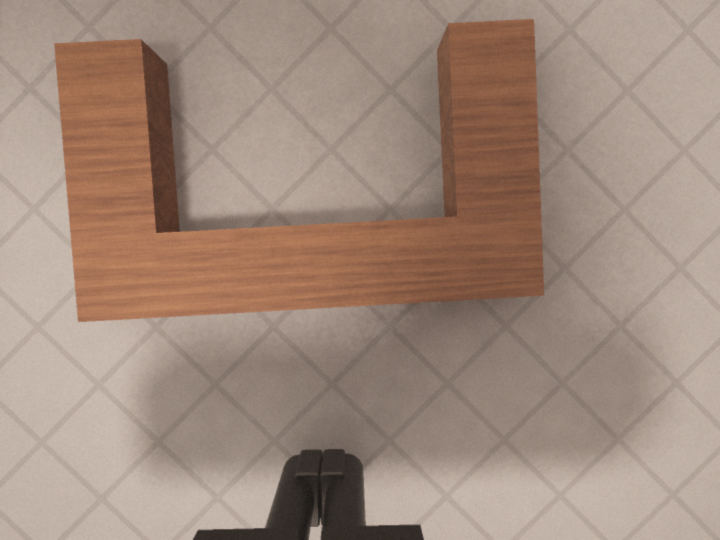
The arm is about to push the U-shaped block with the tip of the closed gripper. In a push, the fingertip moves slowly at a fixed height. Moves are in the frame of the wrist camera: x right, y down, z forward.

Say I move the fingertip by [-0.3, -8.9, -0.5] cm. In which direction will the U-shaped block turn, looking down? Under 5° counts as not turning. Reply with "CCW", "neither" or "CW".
neither

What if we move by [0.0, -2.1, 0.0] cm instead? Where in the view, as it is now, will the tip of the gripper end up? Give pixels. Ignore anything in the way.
[323, 401]

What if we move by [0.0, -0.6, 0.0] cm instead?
[323, 451]

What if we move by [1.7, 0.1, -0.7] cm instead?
[382, 487]
